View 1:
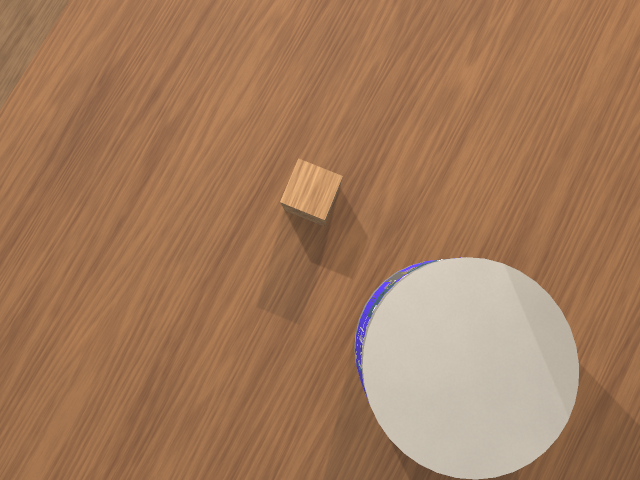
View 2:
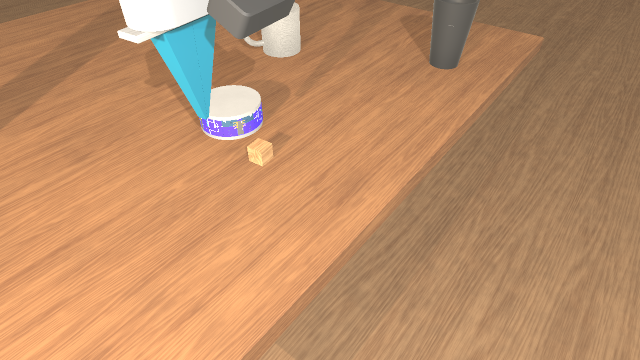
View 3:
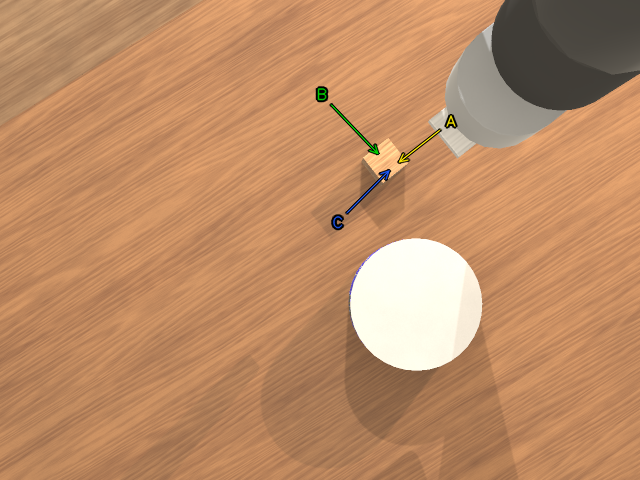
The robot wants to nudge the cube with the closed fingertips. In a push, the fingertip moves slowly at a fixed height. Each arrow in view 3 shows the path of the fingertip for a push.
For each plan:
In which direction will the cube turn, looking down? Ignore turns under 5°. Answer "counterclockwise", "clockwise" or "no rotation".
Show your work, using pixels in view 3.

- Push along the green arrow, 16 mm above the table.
Center of mass: (384, 162)
Path: (331, 104) to (377, 153)
The line of the push goes through the center of mass.
That leaves almost no lever to turn it.
Answer: no rotation
